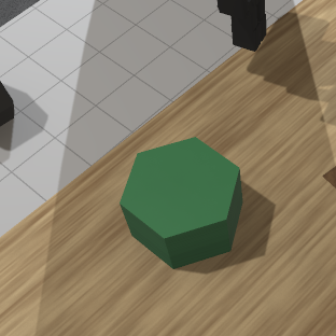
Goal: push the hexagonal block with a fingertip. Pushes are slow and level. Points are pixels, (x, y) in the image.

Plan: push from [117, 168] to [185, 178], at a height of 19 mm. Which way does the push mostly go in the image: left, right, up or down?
right

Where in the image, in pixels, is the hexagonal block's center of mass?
[184, 202]

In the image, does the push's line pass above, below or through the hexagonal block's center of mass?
Above it

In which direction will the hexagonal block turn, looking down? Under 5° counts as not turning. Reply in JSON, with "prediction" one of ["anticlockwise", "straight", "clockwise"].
{"prediction": "clockwise"}
